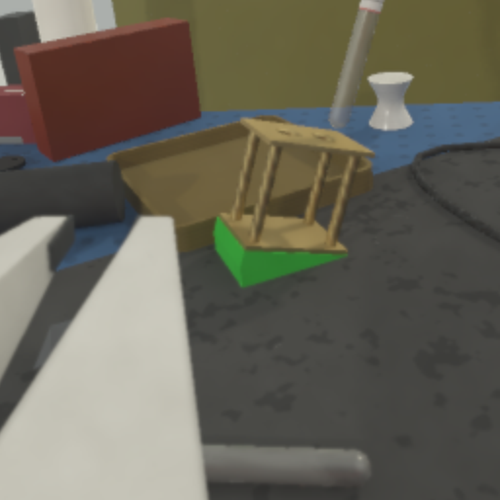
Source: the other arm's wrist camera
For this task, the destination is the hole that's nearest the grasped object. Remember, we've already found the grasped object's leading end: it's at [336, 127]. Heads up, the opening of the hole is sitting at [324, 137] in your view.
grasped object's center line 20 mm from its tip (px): [349, 80]
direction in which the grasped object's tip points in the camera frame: [-0.24, 0.94, 0.23]
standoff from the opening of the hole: 5.1 mm
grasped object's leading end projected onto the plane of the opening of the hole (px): [333, 139]
